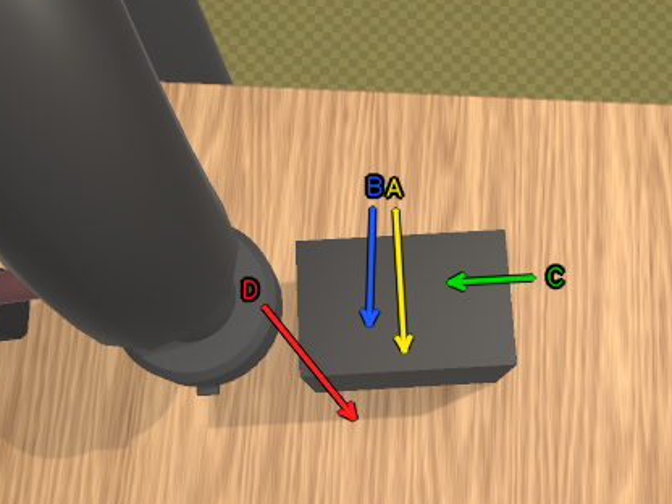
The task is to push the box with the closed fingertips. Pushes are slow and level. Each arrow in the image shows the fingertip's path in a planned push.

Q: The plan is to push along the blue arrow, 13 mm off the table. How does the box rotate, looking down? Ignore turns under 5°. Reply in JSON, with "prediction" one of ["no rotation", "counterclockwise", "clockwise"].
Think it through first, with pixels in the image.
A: The push goes from (372, 209) to (369, 324).
In the image, it goes mostly down.
The center of mass is at (403, 317). Projected to the push's height, it's at (402, 326).
The push's line passes left of the center of mass.
Pushing down, left of the center of mass, turns it counterclockwise.
Answer: {"prediction": "counterclockwise"}
